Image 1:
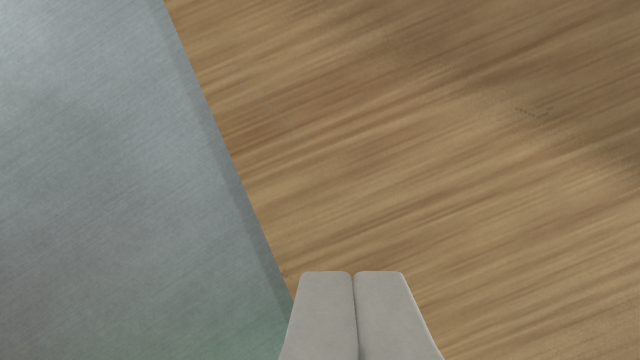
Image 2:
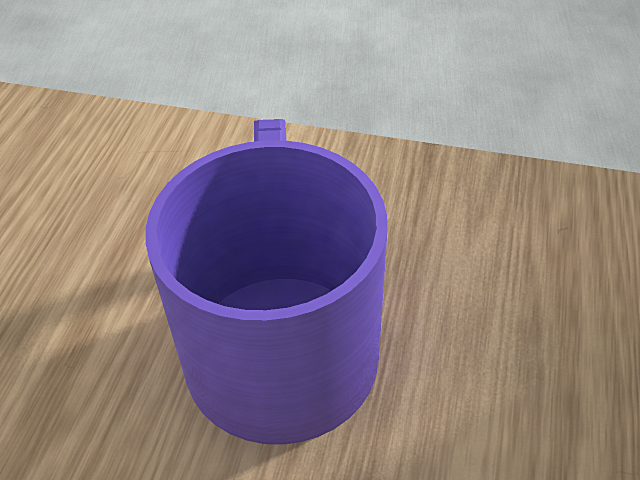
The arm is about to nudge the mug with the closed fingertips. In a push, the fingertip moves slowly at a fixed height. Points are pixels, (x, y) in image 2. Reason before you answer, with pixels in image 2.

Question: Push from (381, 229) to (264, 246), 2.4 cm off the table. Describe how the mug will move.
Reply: Center of mass: (275, 291)
Looking along the push, its line passes 3.0 cm right of the center of mass.
Pushing on the right turns it counterclockwise.
Answer: It slides, and turns counterclockwise by about 20° (seen from above).
